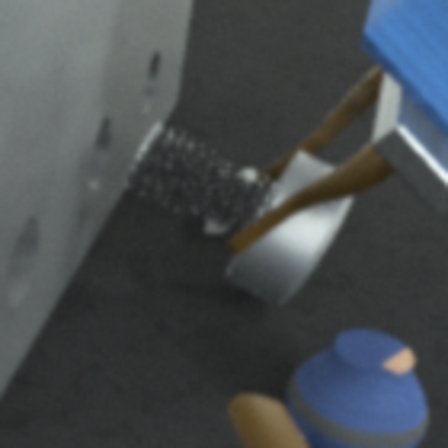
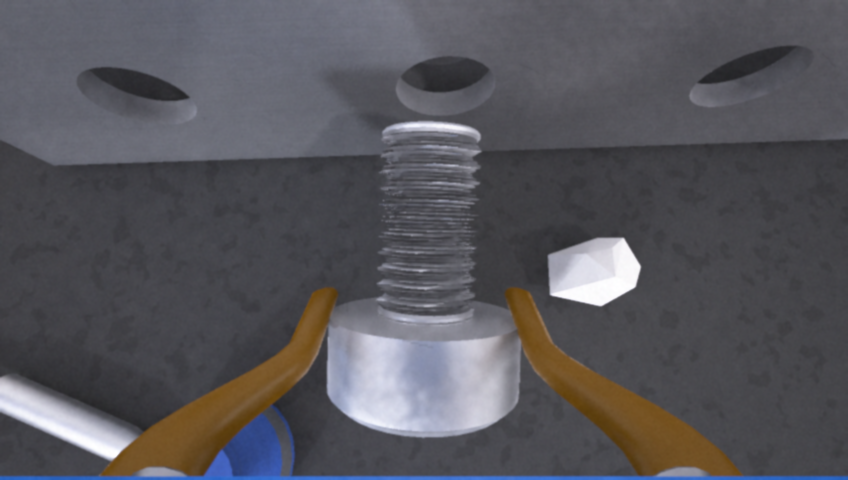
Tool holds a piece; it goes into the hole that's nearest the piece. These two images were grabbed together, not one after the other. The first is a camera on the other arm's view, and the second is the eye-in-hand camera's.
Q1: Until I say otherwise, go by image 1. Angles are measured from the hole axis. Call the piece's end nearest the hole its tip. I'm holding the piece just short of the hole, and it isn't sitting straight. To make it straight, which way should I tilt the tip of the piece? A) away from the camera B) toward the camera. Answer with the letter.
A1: A
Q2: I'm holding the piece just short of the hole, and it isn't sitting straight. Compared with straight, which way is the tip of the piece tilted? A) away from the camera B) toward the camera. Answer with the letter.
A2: B
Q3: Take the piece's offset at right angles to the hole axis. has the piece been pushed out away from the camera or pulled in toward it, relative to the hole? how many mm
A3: pulled in toward the camera, 4.8 mm
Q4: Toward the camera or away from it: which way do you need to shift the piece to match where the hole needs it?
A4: Away
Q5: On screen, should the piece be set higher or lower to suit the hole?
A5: lower
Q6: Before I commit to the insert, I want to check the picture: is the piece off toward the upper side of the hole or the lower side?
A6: It's off toward the upper side in the picture.
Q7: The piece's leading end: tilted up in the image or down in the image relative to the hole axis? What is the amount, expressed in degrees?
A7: up, 17°
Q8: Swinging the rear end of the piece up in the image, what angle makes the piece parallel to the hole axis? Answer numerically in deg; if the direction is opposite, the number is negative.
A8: 17
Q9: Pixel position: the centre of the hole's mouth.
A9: x=100, y=153
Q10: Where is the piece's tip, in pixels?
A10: x=141, y=153
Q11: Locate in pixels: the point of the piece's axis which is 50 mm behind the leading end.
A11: x=309, y=241
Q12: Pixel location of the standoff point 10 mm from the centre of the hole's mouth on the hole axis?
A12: x=135, y=160
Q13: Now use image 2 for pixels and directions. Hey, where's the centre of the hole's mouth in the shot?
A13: x=445, y=89
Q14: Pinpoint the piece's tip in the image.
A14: x=431, y=132
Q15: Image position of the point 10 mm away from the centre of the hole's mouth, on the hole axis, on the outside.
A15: x=447, y=132
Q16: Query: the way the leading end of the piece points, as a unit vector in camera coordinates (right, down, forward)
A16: [0.03, -1.00, -0.05]
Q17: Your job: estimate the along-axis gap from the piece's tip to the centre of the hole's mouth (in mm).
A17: 12.1 mm
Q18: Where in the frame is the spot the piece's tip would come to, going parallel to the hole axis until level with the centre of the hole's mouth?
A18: x=429, y=78
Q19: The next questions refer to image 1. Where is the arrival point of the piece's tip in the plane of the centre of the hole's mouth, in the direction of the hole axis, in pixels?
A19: x=98, y=145
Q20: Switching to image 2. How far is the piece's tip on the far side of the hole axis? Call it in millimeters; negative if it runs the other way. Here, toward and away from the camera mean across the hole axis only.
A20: -4.1
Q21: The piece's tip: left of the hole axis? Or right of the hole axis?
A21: left
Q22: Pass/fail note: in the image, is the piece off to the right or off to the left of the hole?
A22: Off to the left
